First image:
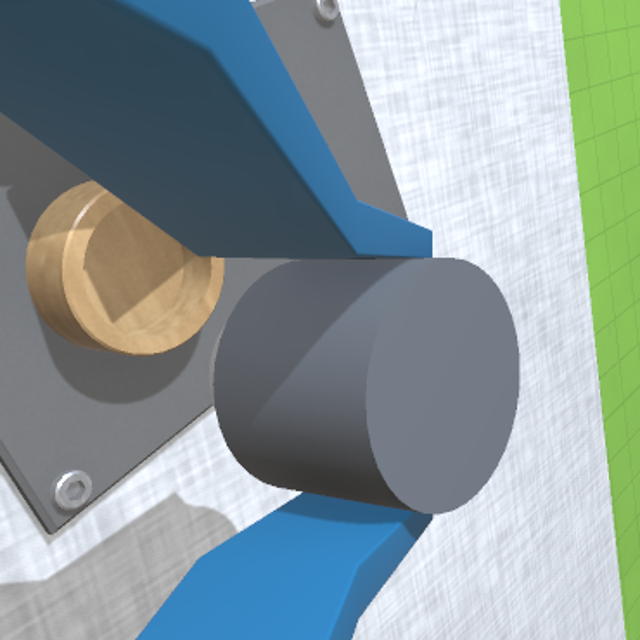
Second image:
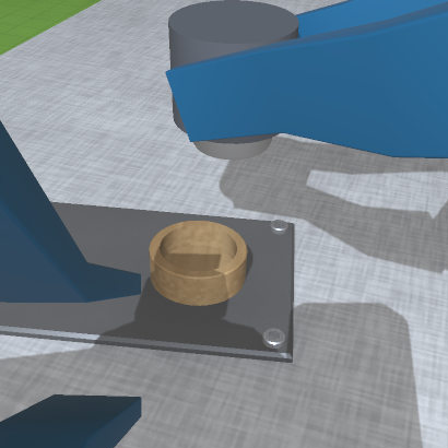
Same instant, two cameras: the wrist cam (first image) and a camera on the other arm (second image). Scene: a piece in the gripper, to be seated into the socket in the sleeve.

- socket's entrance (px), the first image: [151, 267]
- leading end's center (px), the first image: [270, 369]
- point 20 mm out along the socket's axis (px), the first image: [232, 273]
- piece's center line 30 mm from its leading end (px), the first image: [432, 382]
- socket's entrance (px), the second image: [198, 247]
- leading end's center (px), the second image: [231, 140]
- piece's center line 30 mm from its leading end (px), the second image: [233, 33]
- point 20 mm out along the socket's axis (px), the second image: [199, 189]
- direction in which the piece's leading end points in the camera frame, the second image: [-0.01, 0.76, 0.65]
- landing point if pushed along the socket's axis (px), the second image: [227, 227]
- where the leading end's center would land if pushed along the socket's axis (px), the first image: [144, 351]
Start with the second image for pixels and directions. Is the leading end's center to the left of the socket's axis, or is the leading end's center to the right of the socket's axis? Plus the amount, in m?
right, 0.0086 m
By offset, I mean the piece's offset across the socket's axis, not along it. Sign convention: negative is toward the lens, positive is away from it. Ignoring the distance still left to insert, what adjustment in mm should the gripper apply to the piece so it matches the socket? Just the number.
-10.9
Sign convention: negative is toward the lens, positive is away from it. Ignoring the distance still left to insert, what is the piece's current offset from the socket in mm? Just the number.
10.9
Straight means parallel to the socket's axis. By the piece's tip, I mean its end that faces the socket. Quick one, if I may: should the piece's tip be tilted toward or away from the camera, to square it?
Toward
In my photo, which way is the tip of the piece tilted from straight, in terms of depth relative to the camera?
Away from the camera
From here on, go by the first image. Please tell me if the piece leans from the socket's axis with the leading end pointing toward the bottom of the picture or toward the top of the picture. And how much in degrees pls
down, 2°
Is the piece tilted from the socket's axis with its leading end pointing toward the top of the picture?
no
